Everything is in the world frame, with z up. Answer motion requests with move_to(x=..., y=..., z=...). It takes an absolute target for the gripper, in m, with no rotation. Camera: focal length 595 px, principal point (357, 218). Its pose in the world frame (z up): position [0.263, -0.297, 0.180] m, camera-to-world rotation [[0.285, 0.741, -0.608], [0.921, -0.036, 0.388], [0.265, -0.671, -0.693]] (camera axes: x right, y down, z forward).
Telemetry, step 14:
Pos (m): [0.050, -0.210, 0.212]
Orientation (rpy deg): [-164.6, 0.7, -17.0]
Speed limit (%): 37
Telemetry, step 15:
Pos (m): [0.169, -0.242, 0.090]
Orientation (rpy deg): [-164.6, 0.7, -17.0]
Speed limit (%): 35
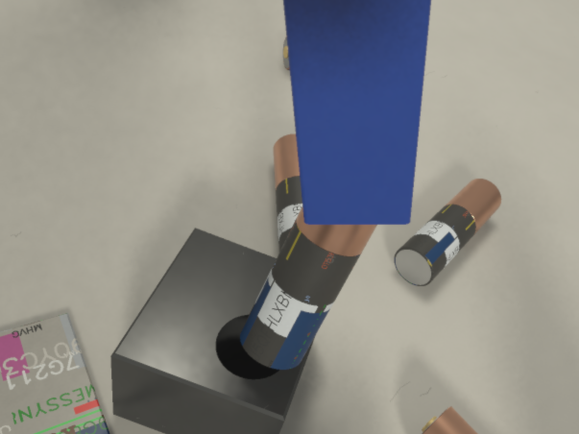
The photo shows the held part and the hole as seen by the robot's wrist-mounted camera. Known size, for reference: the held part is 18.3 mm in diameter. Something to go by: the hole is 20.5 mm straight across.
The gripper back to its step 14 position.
move_to(x=0.050, y=-0.210, z=0.212)

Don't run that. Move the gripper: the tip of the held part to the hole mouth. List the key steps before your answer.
Now at [0.169, -0.242, 0.090]
Move by [-0.003, -0.004, -0.004]
x: 0.169 - 0.003 = 0.166
y: -0.242 - 0.004 = -0.246
z: 0.090 - 0.004 = 0.086
Answer: move_to(x=0.166, y=-0.246, z=0.086)
